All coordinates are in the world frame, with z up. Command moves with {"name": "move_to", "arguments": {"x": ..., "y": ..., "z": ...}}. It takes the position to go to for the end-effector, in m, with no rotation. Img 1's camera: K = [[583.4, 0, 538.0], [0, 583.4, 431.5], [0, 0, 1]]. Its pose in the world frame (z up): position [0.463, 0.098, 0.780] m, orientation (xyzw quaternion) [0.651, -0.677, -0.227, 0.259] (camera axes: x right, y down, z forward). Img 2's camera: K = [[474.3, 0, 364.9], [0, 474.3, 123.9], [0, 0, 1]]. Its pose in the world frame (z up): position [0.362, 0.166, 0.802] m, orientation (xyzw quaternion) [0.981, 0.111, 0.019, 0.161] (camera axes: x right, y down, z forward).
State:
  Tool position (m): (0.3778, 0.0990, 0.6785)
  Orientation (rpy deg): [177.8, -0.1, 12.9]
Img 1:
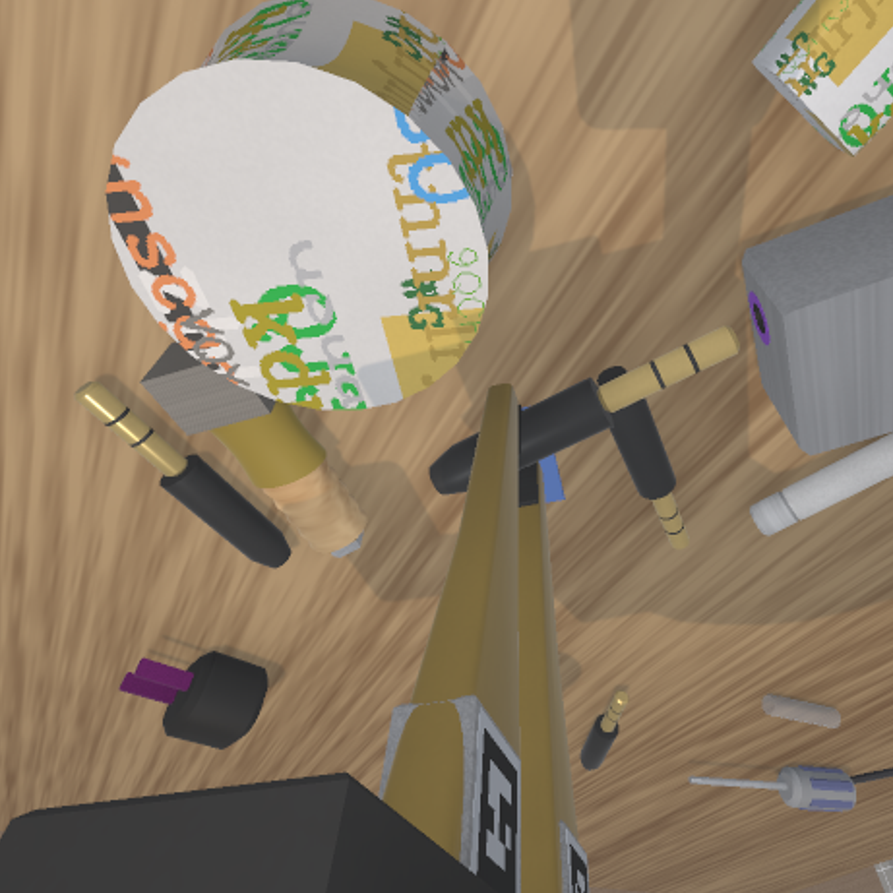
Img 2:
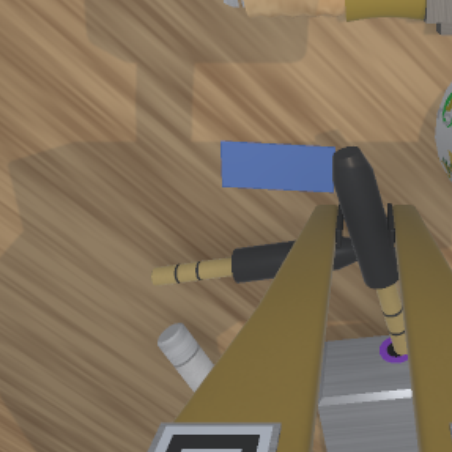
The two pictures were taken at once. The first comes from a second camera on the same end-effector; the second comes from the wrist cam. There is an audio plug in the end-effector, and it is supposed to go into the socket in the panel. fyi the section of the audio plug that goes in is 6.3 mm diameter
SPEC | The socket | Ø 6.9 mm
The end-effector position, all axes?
(0.3778, 0.0990, 0.6785)
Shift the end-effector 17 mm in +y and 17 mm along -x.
{"name": "move_to", "arguments": {"x": 0.3608, "y": 0.1160, "z": 0.6785}}
